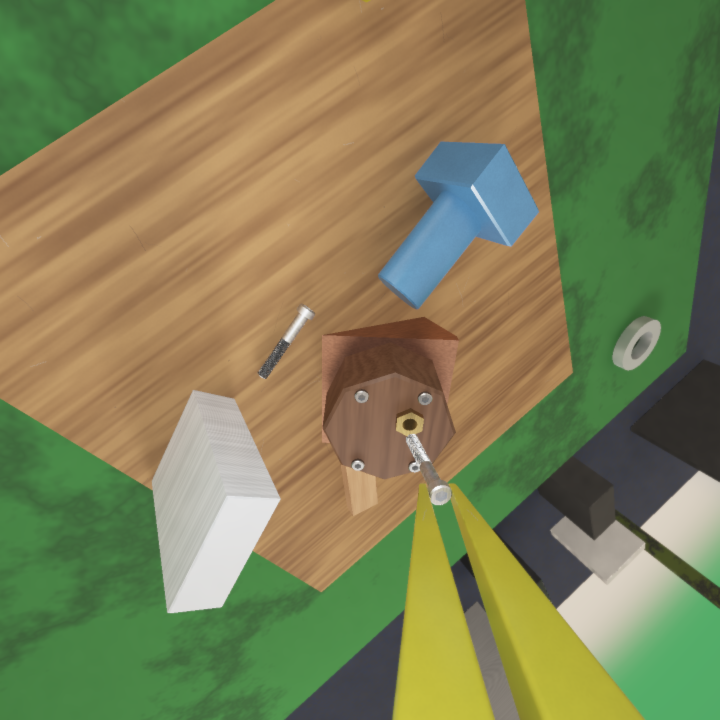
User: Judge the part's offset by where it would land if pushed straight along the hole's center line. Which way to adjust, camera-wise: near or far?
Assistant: Near.
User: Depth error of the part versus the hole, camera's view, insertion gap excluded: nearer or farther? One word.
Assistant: farther
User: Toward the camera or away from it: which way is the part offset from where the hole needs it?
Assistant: Away
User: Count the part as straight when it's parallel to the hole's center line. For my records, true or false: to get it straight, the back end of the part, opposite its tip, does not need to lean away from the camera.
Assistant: False
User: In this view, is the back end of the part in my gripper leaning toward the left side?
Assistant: No
